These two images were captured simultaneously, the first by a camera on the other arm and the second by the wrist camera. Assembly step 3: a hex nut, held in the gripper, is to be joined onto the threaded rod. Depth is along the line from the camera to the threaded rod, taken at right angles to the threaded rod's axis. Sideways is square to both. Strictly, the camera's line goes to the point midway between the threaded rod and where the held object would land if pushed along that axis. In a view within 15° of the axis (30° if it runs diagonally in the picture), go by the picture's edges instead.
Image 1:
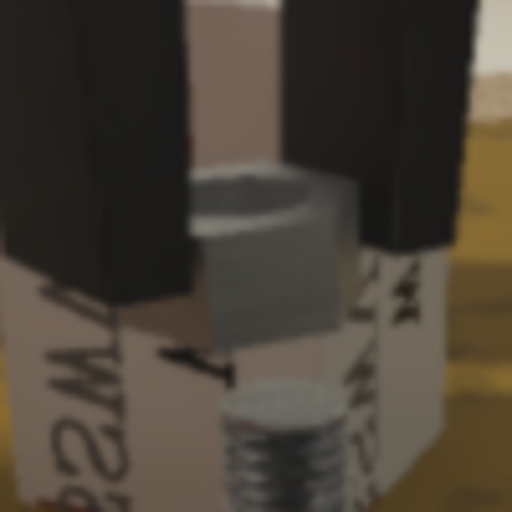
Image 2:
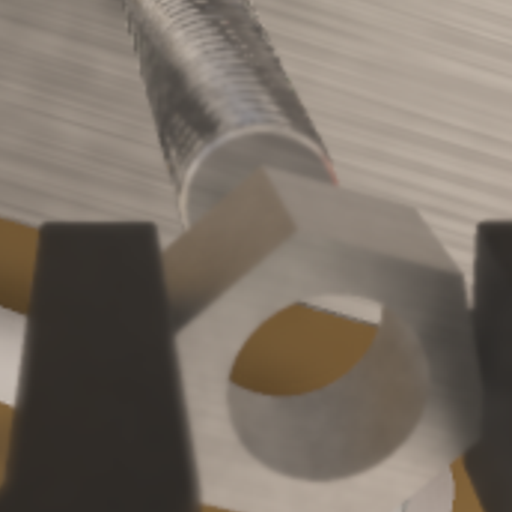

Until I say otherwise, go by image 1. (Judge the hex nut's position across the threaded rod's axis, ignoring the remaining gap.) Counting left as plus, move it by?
-3.2 mm

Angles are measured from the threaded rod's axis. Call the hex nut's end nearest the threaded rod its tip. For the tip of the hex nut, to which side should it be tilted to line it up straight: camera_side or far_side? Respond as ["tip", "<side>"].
["tip", "camera_side"]

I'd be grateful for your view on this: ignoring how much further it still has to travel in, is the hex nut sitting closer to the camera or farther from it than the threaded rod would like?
farther

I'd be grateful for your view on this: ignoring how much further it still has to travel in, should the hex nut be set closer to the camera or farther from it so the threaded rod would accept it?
closer

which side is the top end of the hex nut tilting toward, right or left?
left
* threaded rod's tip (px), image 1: (285, 399)
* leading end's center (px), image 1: (245, 307)
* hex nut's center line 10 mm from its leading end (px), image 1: (235, 198)
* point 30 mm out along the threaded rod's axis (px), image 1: (277, 58)
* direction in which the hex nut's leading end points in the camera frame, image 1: [0.00, 0.90, 0.44]
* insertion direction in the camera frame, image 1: [-0.05, 0.91, 0.40]
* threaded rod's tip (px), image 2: (260, 202)
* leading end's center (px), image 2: (289, 310)
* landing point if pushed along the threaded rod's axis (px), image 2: (270, 259)
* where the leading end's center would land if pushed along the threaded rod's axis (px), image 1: (248, 387)

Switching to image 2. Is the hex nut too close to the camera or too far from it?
Too far

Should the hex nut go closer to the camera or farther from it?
Closer
